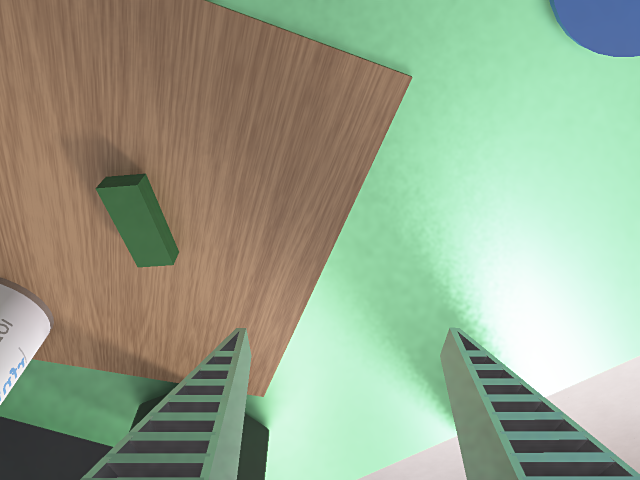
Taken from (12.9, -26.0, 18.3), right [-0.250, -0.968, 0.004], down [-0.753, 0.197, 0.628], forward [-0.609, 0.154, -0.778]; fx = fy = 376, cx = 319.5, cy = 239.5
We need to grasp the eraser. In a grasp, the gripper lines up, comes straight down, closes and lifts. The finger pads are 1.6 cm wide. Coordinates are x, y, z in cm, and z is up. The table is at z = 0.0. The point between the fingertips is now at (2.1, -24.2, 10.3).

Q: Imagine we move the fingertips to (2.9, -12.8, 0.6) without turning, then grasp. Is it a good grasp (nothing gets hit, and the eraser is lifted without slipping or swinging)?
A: Yes

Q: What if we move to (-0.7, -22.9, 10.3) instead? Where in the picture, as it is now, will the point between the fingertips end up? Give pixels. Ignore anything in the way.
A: (328, 387)

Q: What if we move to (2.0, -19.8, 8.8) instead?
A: (237, 327)
